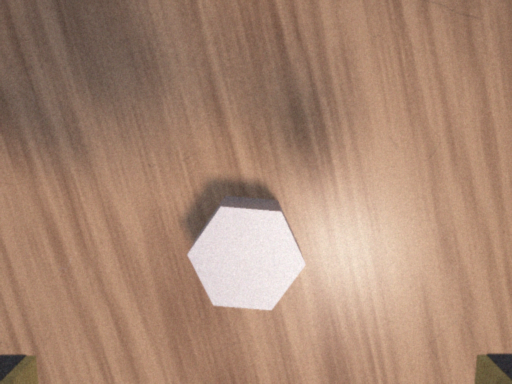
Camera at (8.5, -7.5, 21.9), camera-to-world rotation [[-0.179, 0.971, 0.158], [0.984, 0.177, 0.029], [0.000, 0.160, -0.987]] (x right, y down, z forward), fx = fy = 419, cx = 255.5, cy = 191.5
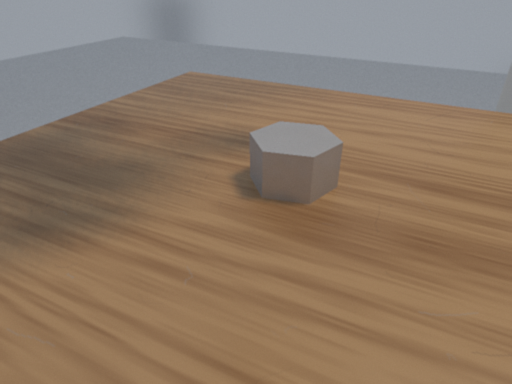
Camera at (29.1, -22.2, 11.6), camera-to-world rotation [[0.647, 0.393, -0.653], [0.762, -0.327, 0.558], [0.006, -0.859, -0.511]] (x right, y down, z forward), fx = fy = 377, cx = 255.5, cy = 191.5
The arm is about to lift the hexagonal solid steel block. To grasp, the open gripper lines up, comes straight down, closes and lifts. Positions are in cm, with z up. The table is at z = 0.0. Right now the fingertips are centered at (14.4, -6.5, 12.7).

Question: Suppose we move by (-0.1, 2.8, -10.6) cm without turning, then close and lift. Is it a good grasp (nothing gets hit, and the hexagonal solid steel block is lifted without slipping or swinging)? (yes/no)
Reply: no

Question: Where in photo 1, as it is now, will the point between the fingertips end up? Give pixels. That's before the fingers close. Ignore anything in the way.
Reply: (313, 257)

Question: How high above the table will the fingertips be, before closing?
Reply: 2.1 cm
